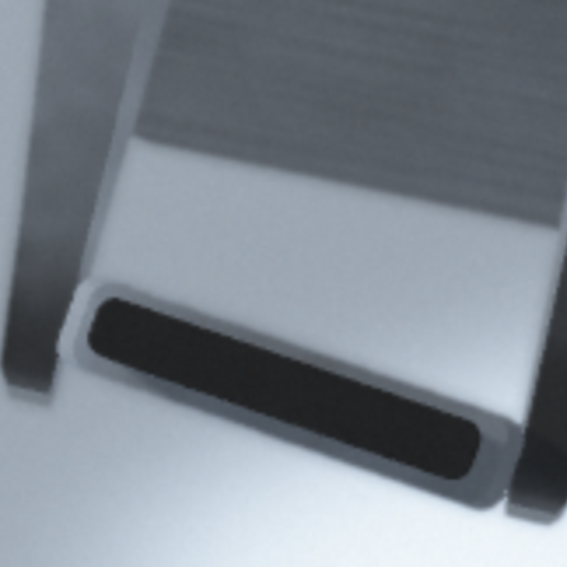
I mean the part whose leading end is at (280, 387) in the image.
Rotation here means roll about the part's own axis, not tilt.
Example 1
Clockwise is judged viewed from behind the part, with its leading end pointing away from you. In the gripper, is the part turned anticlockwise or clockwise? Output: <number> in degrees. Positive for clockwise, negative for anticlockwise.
-6
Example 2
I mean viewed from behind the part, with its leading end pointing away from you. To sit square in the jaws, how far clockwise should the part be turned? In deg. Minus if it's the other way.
+6
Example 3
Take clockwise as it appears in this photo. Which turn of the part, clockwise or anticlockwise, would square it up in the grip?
Anticlockwise
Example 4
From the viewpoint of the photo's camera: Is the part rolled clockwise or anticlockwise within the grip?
Clockwise
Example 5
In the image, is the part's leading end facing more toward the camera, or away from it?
Toward
